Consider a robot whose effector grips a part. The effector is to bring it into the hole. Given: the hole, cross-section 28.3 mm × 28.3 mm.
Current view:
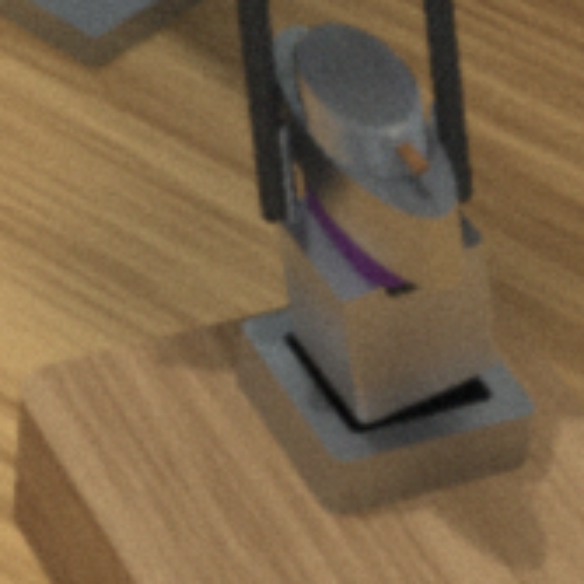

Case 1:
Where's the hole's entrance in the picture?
[387, 366]
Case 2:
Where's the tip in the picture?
[395, 351]
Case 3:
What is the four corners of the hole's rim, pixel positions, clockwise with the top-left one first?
[283, 335], [419, 302], [492, 397], [353, 433]
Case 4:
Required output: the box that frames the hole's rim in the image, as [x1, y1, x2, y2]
[283, 302, 492, 433]
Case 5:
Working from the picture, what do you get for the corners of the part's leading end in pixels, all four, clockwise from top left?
[297, 336], [424, 279], [495, 366], [364, 425]
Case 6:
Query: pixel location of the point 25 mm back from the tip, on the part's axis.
[381, 254]
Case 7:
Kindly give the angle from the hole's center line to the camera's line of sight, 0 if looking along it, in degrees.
49
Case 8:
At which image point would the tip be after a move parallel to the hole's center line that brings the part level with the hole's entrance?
[391, 374]
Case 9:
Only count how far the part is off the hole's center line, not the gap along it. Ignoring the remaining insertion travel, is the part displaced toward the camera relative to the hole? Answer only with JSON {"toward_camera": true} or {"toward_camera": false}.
{"toward_camera": true}
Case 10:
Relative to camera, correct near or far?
Far
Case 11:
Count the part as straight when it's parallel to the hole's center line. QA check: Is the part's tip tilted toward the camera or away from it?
The tip is tilted 6° away from the camera.
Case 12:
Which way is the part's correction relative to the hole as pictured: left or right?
Left
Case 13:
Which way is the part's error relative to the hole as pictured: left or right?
Right
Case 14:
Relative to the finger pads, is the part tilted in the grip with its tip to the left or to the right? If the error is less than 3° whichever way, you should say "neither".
neither
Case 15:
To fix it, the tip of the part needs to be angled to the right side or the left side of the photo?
It needs to be angled to the left side.
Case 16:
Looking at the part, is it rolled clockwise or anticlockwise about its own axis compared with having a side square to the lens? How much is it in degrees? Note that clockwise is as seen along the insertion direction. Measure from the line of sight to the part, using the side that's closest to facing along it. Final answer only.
22° anticlockwise
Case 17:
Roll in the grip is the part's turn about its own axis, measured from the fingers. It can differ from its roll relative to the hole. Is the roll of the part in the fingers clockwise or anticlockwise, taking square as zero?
Anticlockwise
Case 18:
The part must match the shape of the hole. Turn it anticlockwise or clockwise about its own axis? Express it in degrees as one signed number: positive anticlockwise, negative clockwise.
-1
